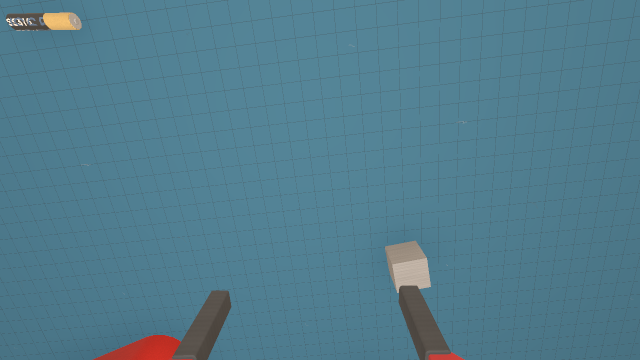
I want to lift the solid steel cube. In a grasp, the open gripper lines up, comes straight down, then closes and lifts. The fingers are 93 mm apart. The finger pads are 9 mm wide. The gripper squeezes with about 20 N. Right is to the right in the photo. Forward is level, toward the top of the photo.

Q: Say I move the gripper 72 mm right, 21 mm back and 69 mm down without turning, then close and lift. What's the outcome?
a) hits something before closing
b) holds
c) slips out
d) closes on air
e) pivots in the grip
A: b
